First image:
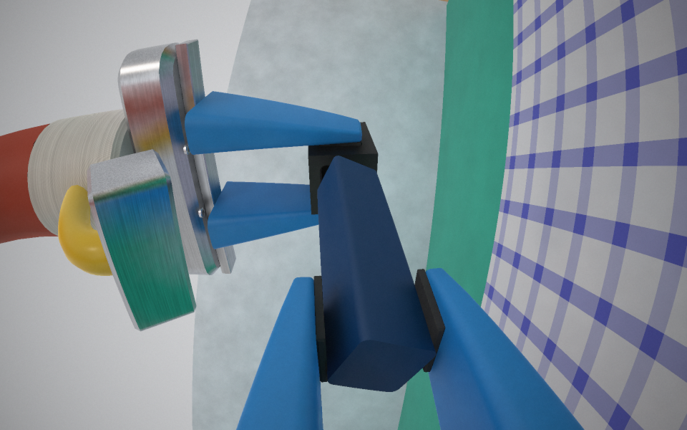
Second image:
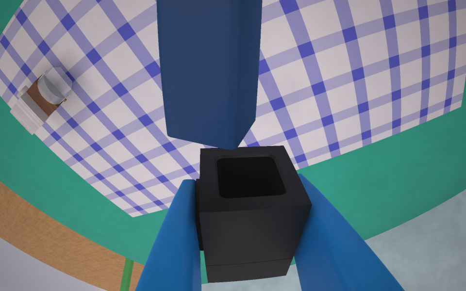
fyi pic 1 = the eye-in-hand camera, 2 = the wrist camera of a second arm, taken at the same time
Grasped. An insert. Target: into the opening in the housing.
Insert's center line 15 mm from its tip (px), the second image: (212, 67)
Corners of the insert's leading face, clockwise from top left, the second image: (164, 135), (198, 107), (257, 117), (235, 151)
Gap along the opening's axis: 15.8 mm
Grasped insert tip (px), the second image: (213, 125)
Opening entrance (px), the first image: (343, 185)
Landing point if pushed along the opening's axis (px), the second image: (214, 174)
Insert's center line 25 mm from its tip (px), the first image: (354, 220)
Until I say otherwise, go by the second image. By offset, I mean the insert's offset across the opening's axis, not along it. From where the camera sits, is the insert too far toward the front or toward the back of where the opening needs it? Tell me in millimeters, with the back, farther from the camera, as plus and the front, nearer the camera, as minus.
-1.1 mm
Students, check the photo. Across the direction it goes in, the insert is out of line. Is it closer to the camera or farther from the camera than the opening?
Closer
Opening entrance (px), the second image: (249, 173)
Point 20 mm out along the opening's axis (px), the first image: (347, 211)
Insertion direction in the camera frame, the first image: [-0.08, -0.56, 0.82]
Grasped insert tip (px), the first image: (346, 182)
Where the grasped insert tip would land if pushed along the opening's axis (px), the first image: (343, 164)
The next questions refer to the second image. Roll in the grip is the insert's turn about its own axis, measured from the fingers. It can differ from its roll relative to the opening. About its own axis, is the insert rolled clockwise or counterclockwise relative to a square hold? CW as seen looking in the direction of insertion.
Clockwise
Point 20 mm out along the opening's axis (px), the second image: (253, 110)
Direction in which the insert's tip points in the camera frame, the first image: [-0.08, -0.56, 0.82]
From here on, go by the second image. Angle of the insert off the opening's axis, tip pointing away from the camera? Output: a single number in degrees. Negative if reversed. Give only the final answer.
0.0
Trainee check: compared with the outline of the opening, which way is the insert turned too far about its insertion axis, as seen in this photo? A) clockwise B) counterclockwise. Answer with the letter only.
A
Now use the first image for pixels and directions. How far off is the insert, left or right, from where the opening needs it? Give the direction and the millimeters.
1.6 mm right
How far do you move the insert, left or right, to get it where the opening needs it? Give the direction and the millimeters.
1.6 mm left
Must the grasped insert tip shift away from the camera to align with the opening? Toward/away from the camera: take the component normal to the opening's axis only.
Yes
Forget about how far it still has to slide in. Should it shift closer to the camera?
No
